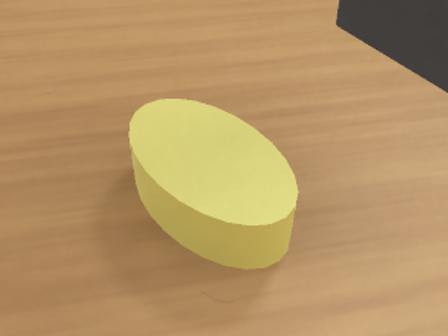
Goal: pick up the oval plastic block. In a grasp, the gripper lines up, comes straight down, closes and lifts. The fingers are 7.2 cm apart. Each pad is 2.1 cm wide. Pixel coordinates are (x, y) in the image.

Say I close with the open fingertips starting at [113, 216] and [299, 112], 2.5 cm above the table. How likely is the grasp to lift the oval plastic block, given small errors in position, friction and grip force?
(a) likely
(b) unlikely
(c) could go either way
b
